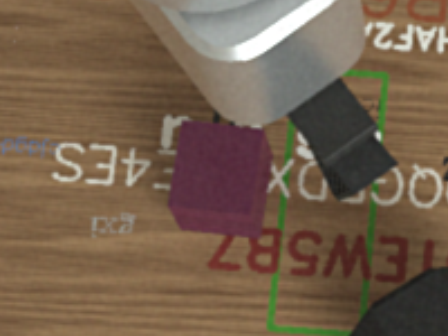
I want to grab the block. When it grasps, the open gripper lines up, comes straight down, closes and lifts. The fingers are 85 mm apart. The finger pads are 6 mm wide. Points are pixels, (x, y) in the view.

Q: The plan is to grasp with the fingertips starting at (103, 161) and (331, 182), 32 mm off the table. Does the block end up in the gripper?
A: No.
